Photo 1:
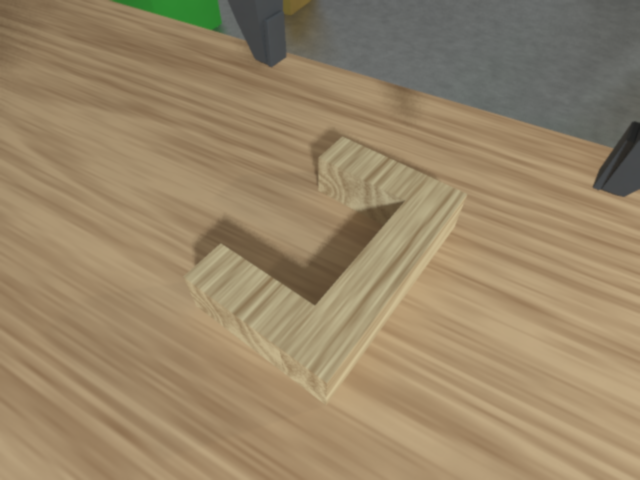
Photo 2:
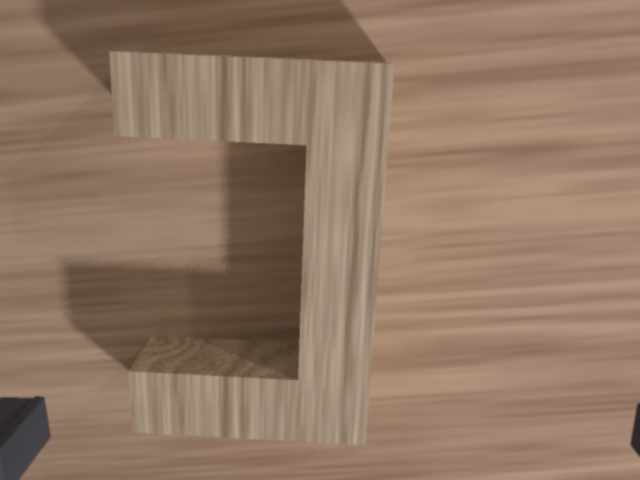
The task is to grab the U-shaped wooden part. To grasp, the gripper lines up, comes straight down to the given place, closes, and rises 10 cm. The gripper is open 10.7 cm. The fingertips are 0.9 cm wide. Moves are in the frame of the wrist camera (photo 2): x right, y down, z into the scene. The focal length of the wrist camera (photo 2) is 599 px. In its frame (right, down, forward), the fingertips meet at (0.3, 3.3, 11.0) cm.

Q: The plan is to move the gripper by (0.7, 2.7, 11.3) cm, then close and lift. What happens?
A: A finger hits the U-shaped wooden part on the way in.

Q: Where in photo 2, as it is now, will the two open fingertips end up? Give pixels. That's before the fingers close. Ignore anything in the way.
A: (204, 400) and (492, 403)

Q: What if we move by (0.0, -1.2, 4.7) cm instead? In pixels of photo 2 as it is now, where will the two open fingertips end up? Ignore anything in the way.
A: (129, 318) and (537, 321)

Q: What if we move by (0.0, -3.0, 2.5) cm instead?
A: (98, 251) and (573, 253)
